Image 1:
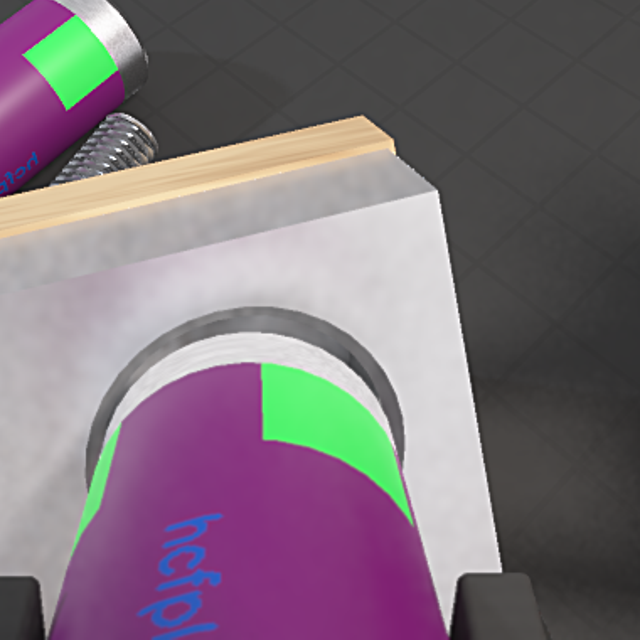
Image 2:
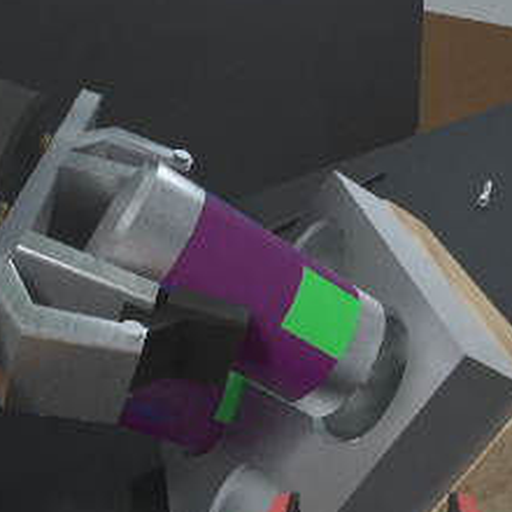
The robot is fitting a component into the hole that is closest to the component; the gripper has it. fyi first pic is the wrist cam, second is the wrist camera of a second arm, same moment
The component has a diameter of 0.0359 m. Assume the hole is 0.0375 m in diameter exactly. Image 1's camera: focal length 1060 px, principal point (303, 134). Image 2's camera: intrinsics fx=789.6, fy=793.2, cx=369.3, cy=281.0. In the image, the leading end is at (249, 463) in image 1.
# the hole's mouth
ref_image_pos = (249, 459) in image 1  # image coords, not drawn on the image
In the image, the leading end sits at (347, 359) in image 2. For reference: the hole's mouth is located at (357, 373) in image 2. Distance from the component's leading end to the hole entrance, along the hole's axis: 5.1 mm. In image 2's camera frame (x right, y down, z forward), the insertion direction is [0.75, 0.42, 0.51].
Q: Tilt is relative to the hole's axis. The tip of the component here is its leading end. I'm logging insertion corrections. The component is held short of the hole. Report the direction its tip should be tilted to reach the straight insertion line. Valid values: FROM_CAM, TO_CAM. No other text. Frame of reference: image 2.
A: FROM_CAM
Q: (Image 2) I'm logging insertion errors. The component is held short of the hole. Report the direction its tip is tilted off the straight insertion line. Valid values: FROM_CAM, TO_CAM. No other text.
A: TO_CAM
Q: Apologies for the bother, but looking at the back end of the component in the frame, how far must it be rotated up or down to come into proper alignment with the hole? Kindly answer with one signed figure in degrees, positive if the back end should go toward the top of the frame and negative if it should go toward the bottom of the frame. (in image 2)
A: -4°
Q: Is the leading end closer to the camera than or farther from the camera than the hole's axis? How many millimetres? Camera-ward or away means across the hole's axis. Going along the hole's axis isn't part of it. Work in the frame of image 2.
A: Closer, 0.7 mm
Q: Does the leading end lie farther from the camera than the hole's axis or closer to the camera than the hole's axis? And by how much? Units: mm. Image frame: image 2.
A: Closer, 0.7 mm
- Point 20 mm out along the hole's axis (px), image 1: (271, 548)
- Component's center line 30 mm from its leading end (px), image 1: (249, 618)
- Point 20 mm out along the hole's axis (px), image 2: (299, 345)
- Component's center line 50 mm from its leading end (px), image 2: (191, 267)
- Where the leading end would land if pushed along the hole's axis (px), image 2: (361, 366)
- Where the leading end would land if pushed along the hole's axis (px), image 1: (244, 443)
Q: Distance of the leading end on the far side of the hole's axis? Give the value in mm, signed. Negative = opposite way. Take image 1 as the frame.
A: -2.3
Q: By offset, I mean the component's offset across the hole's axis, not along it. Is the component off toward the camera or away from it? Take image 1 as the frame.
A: toward
